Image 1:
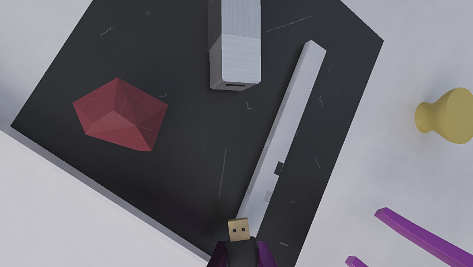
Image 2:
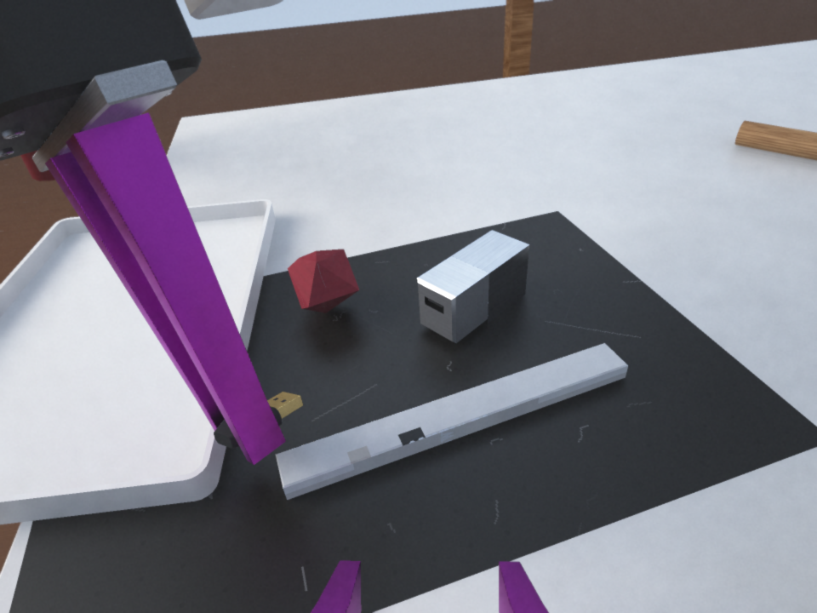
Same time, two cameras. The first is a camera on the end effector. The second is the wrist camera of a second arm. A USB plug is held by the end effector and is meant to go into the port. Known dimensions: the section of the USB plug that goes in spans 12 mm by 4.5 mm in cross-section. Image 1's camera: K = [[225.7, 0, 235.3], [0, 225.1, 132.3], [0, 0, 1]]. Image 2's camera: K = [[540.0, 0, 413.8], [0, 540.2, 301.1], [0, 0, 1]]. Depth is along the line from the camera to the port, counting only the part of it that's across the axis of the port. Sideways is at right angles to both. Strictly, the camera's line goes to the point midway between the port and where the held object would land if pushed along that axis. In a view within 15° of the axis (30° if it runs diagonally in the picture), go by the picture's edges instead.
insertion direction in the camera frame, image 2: [0.69, -0.47, 0.55]
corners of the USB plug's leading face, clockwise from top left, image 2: (282, 391), (300, 395), (303, 405), (286, 401)
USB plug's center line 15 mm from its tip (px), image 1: (241, 244)
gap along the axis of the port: 82.5 mm
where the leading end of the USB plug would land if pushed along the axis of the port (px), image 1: (236, 84)

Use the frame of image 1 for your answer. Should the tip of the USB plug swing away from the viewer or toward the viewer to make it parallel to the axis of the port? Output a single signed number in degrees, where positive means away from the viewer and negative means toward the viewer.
-8.0

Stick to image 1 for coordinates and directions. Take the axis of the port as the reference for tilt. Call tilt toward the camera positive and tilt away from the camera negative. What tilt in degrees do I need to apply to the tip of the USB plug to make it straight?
+8.0°
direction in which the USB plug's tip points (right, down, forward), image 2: [0.64, -0.35, 0.69]
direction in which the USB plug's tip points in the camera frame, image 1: [-0.14, -0.98, 0.13]

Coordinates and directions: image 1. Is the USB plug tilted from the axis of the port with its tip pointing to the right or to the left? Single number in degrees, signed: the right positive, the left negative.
-7.4

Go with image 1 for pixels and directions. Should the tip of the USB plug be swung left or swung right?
It should be swung right.
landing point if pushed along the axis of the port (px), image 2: (433, 301)
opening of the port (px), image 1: (235, 85)
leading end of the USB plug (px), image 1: (237, 219)
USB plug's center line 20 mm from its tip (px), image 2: (250, 423)
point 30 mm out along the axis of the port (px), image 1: (235, 133)
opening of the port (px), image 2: (434, 305)

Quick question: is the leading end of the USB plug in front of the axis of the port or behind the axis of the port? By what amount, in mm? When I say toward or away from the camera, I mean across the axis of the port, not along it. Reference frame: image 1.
2.3 mm in front

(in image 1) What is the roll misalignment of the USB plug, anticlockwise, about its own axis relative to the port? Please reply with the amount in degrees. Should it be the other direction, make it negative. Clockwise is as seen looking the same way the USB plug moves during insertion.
21.8
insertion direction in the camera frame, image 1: [-0.01, -1.00, -0.01]
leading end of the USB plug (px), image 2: (293, 398)
